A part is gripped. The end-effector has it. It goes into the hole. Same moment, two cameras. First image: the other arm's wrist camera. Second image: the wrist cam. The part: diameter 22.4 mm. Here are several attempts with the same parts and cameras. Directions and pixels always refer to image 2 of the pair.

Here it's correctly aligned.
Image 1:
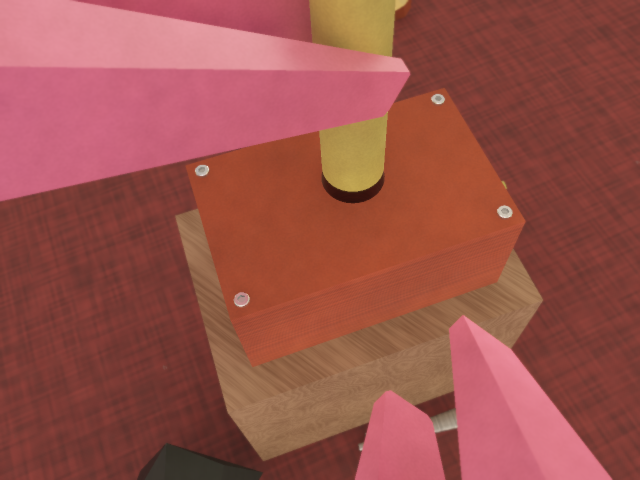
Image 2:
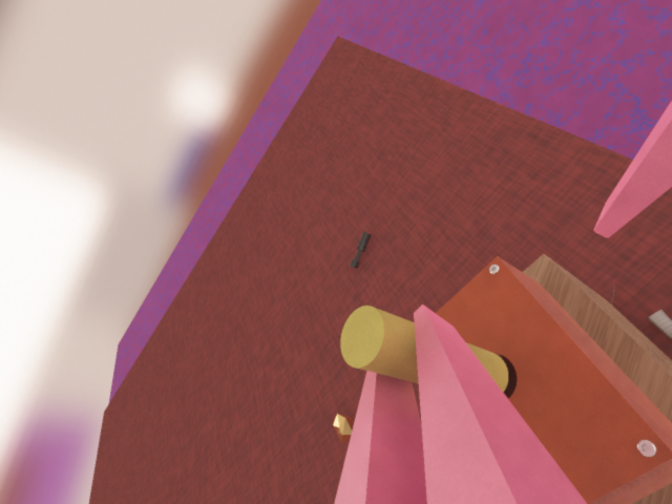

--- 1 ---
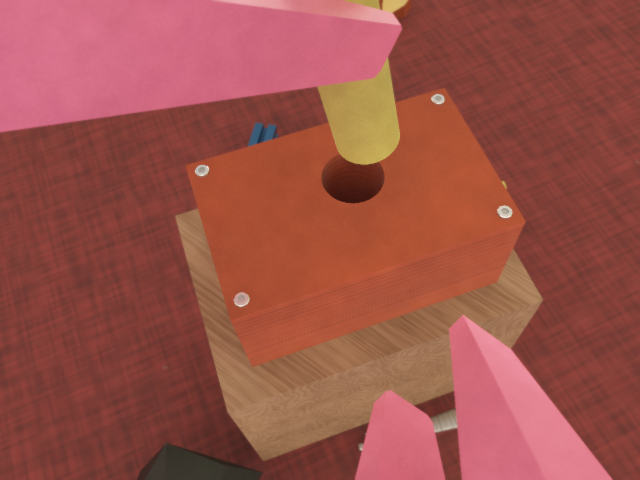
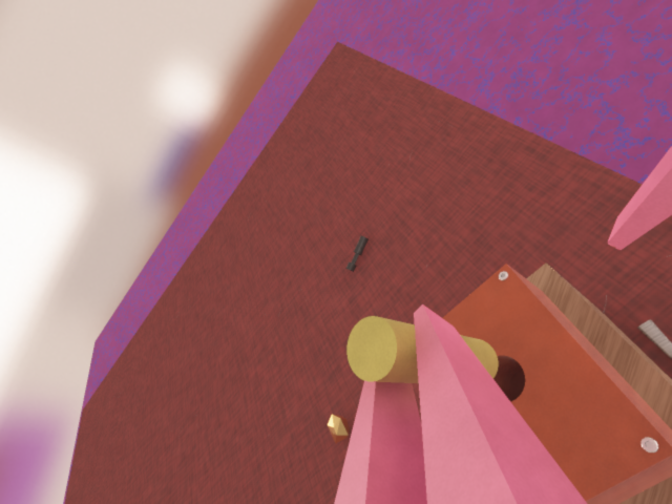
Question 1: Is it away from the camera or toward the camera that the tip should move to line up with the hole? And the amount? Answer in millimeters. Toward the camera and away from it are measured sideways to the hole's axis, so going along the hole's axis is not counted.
toward, 5 mm
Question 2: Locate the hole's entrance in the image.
(501, 378)
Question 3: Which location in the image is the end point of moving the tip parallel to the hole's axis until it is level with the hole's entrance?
(494, 370)
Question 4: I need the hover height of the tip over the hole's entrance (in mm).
20 mm
